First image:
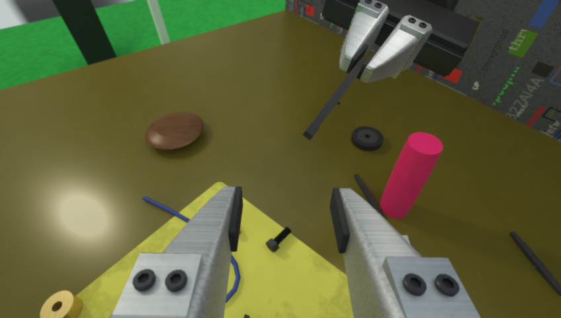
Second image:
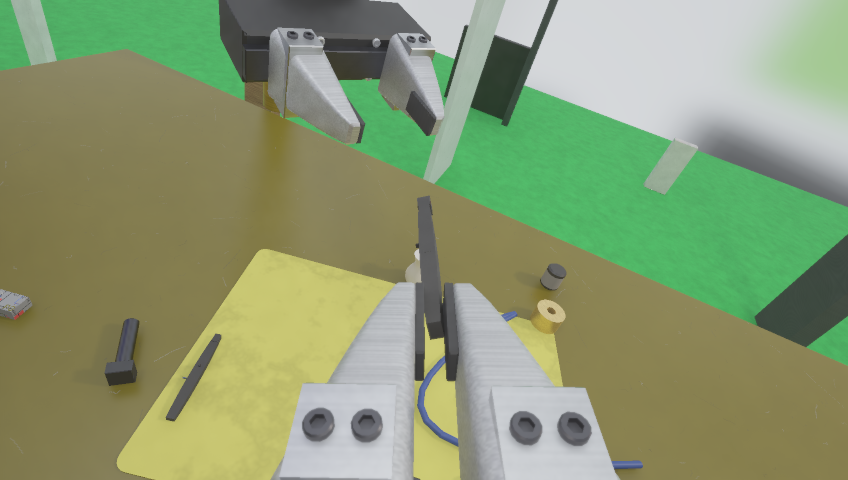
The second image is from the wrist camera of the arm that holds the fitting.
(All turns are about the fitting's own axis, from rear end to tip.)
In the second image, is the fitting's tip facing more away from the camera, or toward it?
Away
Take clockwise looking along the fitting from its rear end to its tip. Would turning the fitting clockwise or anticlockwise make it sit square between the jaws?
Clockwise
